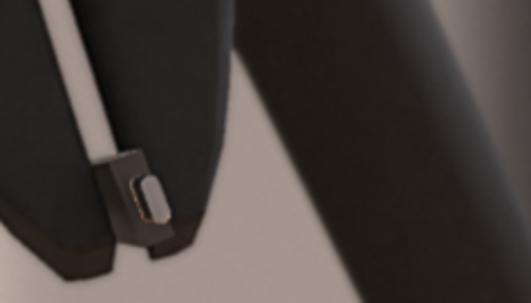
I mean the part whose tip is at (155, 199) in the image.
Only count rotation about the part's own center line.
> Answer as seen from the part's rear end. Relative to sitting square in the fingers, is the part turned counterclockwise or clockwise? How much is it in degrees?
Clockwise, 6.1°
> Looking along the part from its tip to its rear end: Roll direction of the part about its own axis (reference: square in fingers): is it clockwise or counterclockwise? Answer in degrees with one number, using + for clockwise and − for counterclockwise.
-6.1
